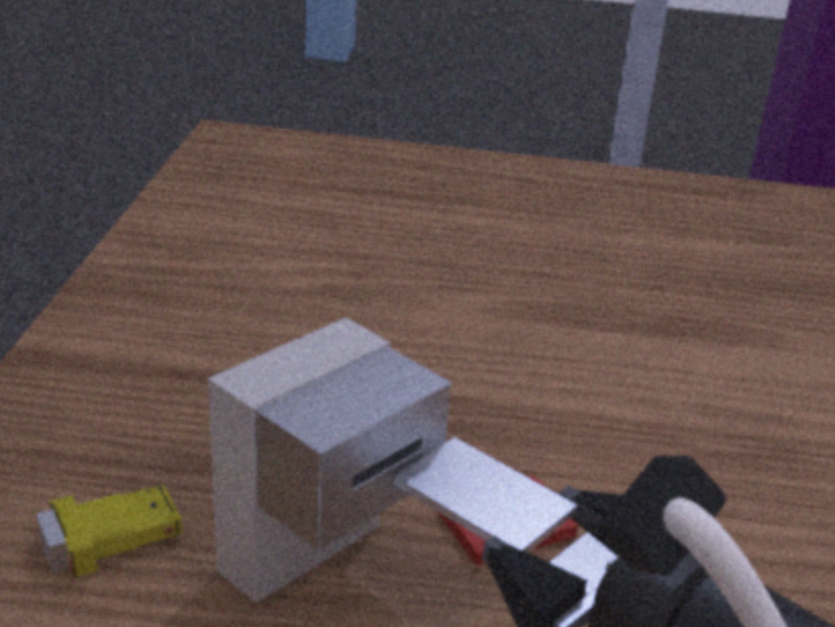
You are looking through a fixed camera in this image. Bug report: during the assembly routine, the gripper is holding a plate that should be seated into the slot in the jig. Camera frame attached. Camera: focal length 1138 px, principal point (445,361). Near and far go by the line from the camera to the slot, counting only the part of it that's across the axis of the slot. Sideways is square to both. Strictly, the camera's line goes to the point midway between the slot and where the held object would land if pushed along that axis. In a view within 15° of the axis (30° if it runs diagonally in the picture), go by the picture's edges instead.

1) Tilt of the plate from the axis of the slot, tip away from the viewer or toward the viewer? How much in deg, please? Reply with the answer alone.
Toward, 2 degrees
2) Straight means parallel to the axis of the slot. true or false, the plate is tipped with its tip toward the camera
true
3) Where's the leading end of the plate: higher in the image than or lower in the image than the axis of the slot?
Higher
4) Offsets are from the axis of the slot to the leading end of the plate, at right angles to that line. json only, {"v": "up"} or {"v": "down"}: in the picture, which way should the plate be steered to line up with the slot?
{"v": "down"}
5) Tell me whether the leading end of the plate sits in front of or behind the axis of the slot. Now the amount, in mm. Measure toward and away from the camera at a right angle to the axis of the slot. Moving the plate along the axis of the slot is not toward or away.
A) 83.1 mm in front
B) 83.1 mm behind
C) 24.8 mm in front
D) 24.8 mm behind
D
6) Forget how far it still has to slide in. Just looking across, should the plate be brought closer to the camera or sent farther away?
closer
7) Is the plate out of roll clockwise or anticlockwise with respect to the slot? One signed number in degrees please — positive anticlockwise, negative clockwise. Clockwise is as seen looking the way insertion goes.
0
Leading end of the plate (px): (424,460)
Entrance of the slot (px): (388,462)
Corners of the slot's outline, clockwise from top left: (353,477), (423,437), (422,449), (352,490)
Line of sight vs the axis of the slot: 57 degrees
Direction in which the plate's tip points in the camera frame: [-0.76, -0.39, 0.51]
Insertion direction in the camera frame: [-0.73, -0.41, 0.55]
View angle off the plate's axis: 61 degrees
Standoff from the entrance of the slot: 1.3 mm
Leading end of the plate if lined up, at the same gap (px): (390,464)
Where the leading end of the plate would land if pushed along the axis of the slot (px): (423,459)
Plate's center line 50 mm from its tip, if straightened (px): (500,508)
